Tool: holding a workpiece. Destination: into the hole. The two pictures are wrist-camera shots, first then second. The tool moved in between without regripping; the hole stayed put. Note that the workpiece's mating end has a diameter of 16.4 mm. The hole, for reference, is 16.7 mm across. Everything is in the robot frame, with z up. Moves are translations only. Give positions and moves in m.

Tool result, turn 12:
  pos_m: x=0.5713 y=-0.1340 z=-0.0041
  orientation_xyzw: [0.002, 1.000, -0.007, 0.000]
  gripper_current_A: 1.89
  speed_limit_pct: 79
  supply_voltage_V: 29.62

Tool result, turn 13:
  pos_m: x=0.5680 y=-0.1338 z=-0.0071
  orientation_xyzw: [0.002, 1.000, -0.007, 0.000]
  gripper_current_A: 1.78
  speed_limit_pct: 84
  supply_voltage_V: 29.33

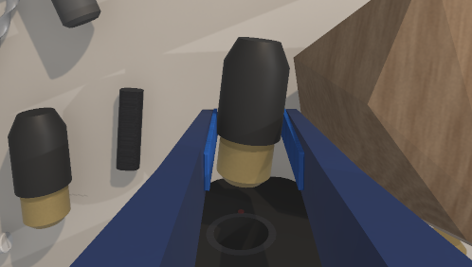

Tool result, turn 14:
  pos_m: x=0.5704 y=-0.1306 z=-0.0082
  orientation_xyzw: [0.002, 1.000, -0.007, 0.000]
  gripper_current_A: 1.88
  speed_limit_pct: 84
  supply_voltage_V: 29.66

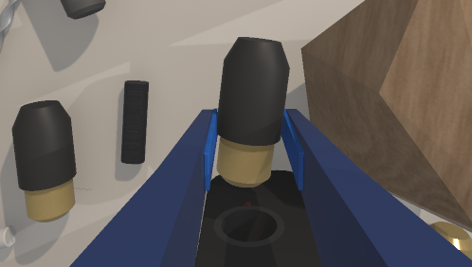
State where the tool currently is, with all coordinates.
x=0.5704 y=-0.1306 z=-0.0082

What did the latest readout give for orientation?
[0.002, 1.000, -0.007, 0.000]
